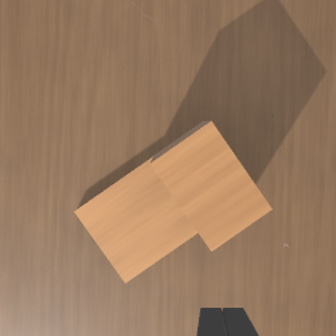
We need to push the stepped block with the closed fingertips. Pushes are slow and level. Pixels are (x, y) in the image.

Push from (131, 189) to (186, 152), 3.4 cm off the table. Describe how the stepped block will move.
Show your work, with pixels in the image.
In the image, it goes mostly right.
The center of mass is at (191, 188).
The push's line passes above the center of mass.
Pushing right, above the center of mass, turns it clockwise.
Answer: It slides, and turns clockwise by about 25° (seen from above).
